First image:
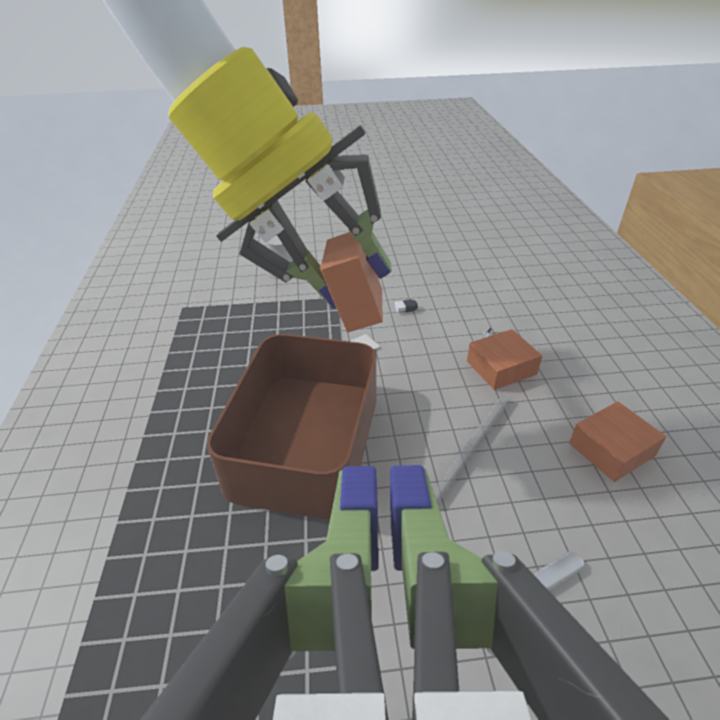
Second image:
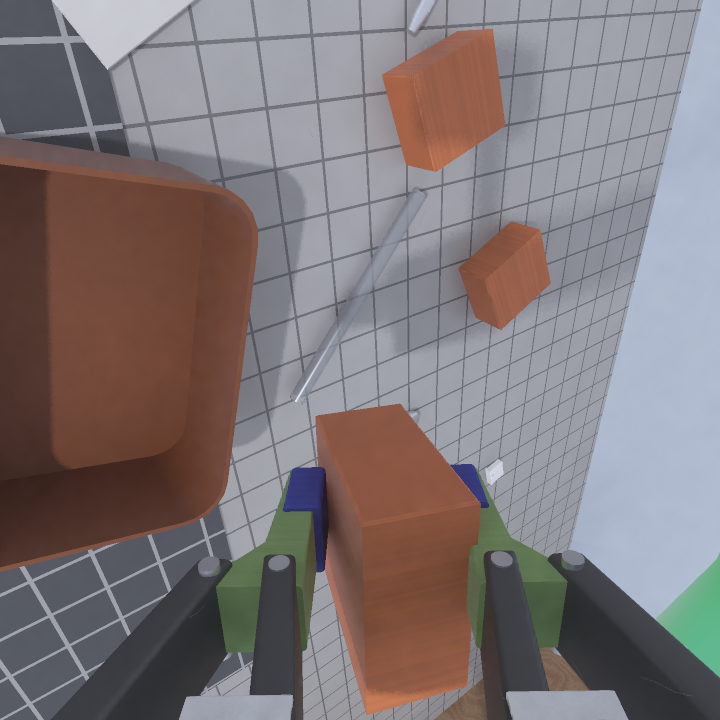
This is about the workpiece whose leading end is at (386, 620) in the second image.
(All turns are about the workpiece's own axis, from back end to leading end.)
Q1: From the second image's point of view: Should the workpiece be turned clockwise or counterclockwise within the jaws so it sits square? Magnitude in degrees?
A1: Clockwise, 16 degrees
